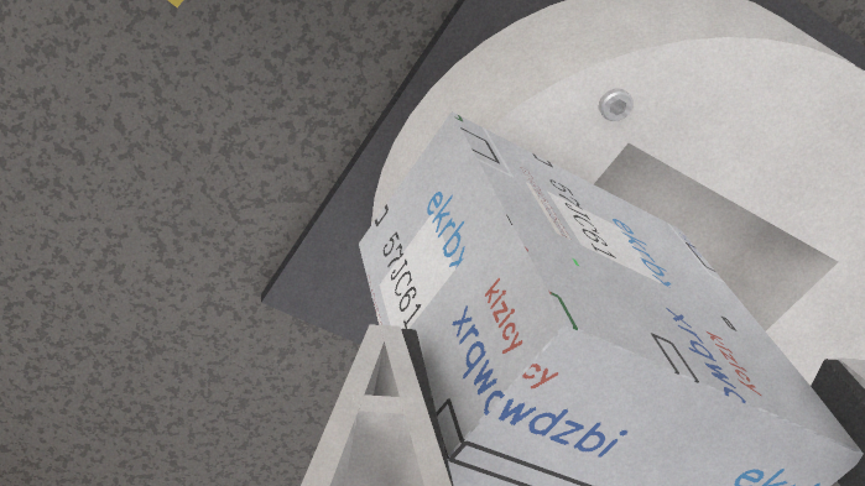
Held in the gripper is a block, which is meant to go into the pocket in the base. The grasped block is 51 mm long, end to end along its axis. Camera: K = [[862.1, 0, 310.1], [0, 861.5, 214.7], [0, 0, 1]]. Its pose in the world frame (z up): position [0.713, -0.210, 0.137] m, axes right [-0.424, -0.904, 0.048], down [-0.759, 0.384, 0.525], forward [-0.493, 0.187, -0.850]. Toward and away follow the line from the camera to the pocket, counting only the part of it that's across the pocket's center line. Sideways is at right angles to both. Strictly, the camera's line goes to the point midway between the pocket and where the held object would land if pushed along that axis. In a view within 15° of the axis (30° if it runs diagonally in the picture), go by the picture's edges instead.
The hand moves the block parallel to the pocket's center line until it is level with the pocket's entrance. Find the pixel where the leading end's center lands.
[518, 228]
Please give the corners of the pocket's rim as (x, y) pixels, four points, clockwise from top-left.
[628, 142], [838, 261], [726, 368], [522, 269]
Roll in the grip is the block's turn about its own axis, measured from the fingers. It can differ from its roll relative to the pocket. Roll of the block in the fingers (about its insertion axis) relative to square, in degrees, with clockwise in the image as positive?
23°
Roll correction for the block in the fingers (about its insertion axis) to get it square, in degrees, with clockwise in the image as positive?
-23°
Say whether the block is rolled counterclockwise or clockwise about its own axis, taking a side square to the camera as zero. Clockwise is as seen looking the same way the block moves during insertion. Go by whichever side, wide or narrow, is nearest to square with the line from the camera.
Counterclockwise
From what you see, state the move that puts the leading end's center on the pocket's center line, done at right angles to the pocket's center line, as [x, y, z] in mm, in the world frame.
[-21.0, -23.9, 0.0]
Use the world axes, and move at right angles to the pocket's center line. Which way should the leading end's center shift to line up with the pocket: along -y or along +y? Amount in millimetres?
24 mm -y
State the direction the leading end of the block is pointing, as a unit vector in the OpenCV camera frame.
[-0.10, -0.54, 0.84]
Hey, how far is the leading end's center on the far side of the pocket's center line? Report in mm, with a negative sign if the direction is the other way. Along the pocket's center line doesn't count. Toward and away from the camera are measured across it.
-24
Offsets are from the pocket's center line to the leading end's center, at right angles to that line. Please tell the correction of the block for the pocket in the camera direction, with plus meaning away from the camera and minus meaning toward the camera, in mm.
+24 mm
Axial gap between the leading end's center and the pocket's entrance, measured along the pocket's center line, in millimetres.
2 mm
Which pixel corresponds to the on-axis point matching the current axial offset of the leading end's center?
[687, 273]
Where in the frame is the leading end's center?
[522, 235]
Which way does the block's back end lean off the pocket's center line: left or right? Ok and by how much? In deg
2° right
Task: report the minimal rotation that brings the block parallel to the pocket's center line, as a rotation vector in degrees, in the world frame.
[-2, 2, 0]
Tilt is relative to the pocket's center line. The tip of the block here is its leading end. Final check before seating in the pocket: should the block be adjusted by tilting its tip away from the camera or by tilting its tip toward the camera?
It should be adjusted by tilting its tip 2° away from the camera.
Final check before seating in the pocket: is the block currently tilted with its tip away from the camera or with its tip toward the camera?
It is tilted with its tip 2° toward the camera.
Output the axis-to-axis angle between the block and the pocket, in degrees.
3
